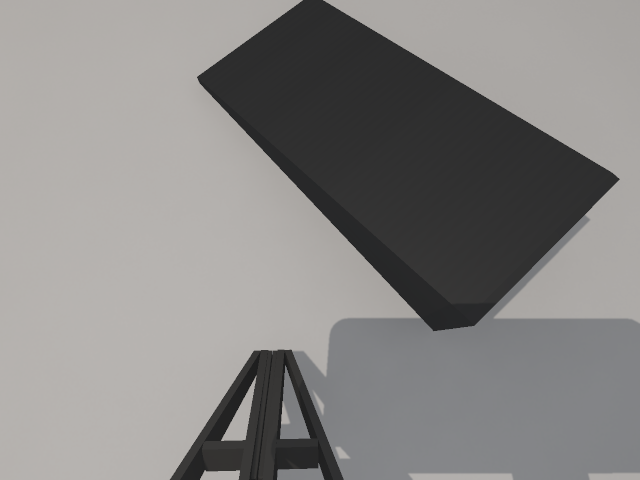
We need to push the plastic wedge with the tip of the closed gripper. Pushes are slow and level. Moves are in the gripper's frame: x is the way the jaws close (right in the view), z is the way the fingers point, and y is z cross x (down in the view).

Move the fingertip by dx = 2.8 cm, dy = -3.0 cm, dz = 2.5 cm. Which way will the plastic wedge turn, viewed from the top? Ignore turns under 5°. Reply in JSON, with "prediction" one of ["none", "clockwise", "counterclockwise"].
{"prediction": "none"}

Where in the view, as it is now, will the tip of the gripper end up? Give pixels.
[380, 198]

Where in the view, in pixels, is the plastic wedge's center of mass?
[405, 165]

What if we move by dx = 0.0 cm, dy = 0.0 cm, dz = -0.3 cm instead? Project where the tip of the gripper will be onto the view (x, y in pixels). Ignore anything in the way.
[272, 366]

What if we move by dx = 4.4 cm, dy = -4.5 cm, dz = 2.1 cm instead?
[453, 143]

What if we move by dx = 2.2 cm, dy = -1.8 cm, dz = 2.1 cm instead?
[358, 248]

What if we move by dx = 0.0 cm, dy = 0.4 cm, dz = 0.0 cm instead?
[274, 369]

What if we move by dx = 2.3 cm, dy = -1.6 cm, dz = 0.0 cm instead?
[374, 298]
